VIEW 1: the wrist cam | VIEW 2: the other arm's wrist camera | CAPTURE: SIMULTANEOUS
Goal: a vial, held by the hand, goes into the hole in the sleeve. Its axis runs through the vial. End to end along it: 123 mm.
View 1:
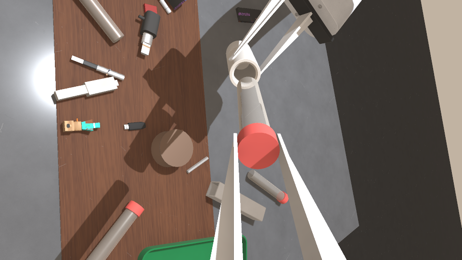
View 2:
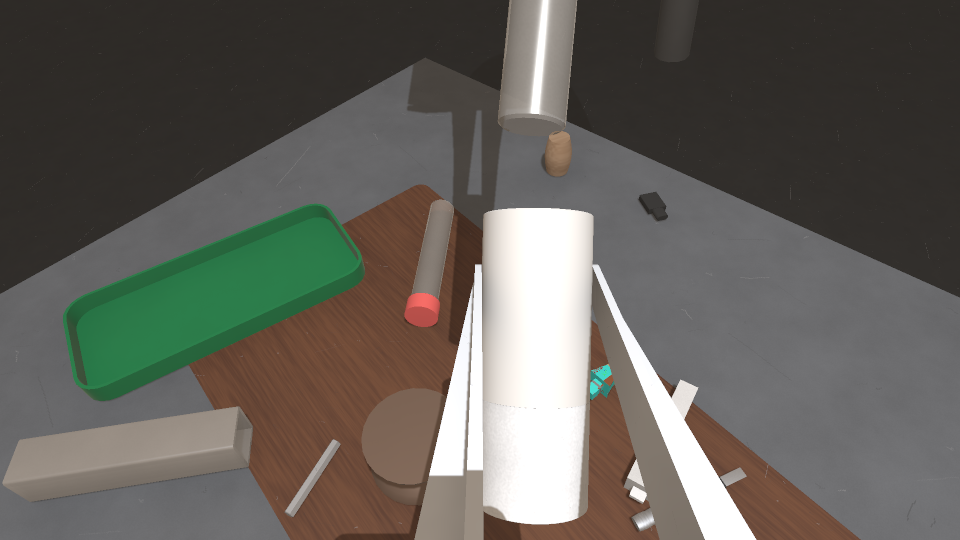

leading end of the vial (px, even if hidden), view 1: (247, 87)
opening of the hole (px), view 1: (245, 74)
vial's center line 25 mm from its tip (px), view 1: (249, 95)
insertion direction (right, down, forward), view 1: [-0.06, -0.49, 0.87]
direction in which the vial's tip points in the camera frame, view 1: [0.00, -0.45, 0.89]
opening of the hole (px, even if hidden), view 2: (537, 215)
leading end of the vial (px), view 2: (531, 127)
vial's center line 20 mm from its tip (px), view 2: (537, 65)
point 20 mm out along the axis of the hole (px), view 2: (539, 151)
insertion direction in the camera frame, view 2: [-0.03, 1.00, -0.03]
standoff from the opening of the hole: 28.1 mm
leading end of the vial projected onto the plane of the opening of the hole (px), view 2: (529, 216)
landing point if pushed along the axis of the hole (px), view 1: (244, 77)
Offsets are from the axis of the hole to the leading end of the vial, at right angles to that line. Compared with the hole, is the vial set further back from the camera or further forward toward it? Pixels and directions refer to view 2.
Further back
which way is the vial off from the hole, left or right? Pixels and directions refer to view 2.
left
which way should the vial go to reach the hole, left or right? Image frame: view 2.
right
